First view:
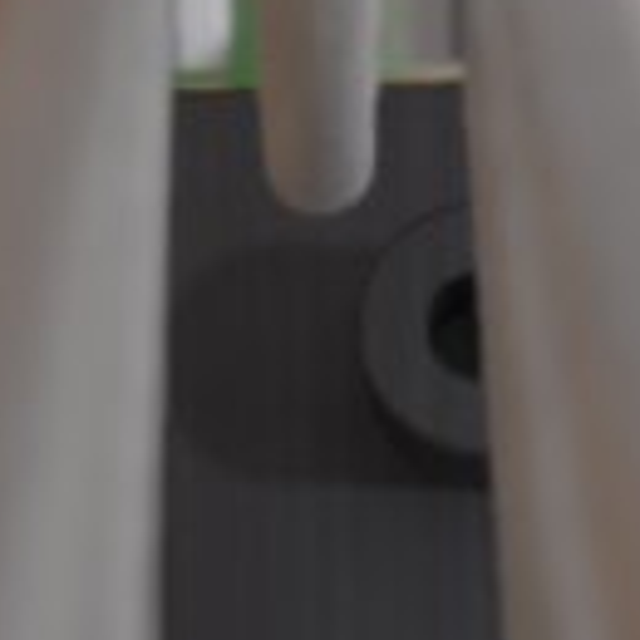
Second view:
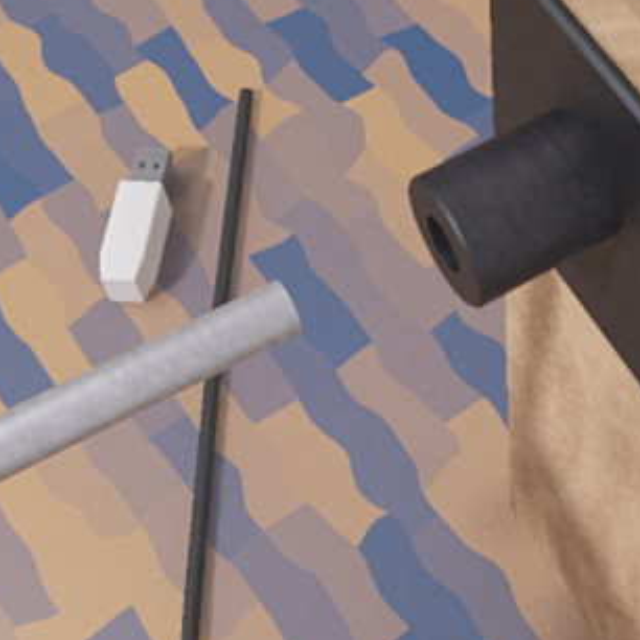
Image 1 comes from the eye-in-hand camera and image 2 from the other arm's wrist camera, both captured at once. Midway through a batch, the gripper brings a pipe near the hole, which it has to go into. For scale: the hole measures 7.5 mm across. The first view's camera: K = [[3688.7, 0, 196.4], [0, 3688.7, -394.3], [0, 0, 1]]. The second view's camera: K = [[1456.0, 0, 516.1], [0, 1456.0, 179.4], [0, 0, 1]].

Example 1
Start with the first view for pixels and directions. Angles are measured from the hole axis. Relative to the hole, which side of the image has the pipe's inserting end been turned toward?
Left
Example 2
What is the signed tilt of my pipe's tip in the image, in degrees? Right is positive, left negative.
-3°
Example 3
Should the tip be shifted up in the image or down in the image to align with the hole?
down
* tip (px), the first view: (318, 161)
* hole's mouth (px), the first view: (480, 325)
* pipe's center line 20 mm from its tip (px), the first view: (317, 88)
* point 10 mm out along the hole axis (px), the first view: (479, 298)
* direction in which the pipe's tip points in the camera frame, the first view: [0.04, 0.35, 0.93]
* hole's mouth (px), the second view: (442, 244)
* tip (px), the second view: (288, 306)
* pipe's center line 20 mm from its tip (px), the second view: (131, 383)
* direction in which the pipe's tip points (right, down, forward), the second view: [0.85, -0.41, 0.33]
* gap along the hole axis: 17.3 mm
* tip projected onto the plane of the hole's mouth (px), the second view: (414, 241)
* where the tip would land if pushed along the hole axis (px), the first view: (332, 216)
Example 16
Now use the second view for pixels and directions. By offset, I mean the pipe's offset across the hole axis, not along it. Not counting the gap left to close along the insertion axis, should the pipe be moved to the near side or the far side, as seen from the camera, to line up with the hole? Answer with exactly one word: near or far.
near
